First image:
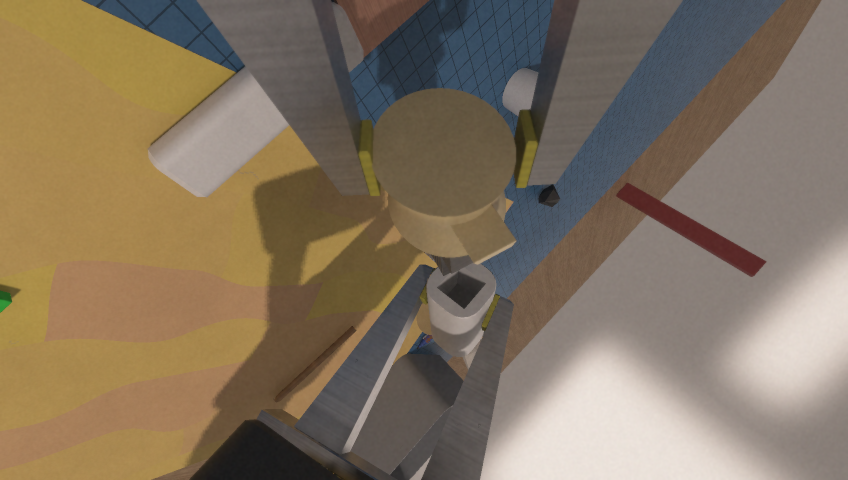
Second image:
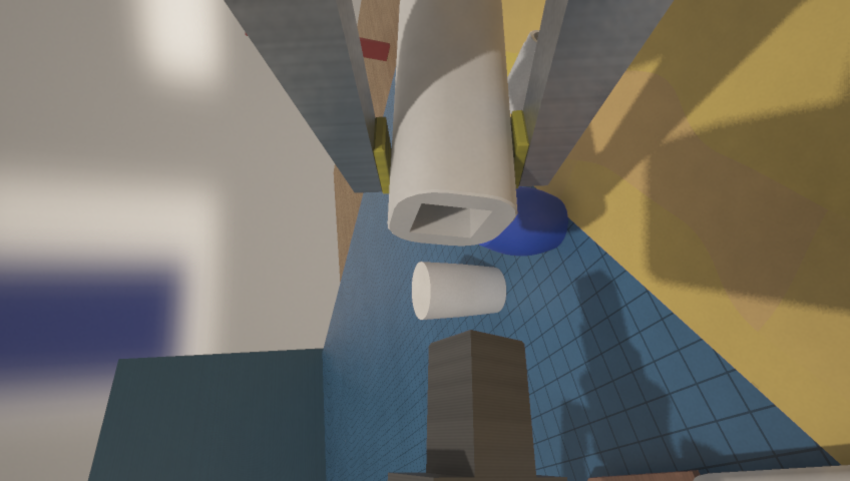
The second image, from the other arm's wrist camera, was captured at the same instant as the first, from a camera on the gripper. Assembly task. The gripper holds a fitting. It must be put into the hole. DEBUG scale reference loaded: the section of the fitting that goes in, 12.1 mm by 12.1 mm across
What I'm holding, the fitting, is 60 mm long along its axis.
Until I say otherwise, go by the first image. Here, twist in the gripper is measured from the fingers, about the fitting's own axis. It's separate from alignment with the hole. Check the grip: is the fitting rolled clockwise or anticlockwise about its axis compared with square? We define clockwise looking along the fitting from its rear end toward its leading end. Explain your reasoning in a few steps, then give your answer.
Across its leading end, its midline runs from [435, 261] to [465, 246]
Square in the fingers, that would run from [434, 255] to [467, 253]
So it's rolled about 26° anticlockwise
Final answer: anticlockwise
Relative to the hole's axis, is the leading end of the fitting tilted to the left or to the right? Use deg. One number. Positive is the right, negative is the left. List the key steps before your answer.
Leading end at [450, 254]
50 mm back along its center line: [443, 174]
If it were straight, that would be at [452, 157]
The difference has a component of 7.8 px to the left
At about 4.31 px/mm, that's 7.8 / 4.31 = 1.8 mm
Its rear end leans asin(1.8 / 50) = 2° that way, so its leading end points to the right
Final answer: 2
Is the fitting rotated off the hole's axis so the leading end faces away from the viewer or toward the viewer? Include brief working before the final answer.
If it were straight, the fitting would be seen about 27° from end-on
It's seen about 22° from end-on
Its rear end leans 27 - 22 = 5° toward the viewer, so its leading end points away from the viewer
Final answer: away
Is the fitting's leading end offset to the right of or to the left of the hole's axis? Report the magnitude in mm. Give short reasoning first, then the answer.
Leading end at [450, 254], hole at [461, 285]
Gap along the axis ≈ 23.8 mm
Pushed straight in, it lands at [450, 281]
Its miss has a component of 11.4 px to the left
Scale that way ≈ 2.54 px/mm
Offset = 11.4 / 2.54 = 4.5 mm
Final answer: 4.5 mm left
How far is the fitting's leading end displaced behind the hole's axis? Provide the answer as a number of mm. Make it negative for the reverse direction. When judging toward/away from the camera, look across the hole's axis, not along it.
1.5
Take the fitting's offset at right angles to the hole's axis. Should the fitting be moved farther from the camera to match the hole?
No
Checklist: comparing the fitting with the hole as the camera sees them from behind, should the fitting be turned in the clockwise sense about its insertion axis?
No
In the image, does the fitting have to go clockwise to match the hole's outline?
No.
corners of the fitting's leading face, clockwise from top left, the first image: [428, 248], [457, 233], [473, 259], [444, 275]
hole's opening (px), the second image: [448, 222]
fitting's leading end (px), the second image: [475, 341]
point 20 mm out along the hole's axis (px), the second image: [448, 320]
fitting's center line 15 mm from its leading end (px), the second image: [478, 433]
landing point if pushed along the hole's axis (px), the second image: [472, 221]
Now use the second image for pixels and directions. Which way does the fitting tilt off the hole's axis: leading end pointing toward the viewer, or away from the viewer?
away
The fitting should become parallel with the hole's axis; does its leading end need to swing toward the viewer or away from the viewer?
toward
